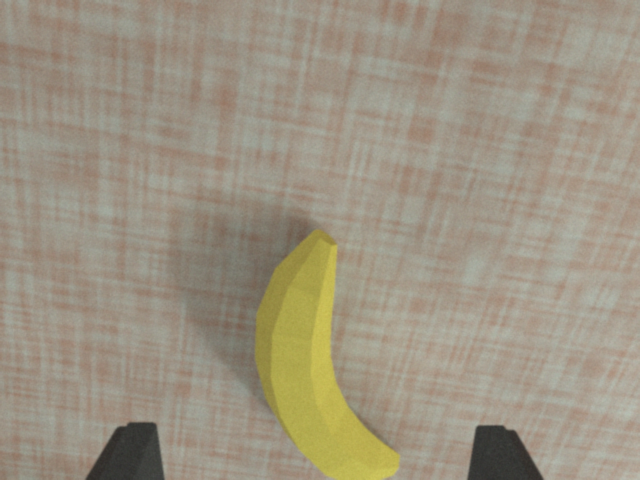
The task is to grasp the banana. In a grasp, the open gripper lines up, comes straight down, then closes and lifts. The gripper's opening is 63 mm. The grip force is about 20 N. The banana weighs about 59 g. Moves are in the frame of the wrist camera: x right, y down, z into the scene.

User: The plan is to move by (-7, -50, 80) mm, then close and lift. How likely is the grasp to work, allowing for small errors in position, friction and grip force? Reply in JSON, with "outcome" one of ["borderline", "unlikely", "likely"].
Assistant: {"outcome": "unlikely"}
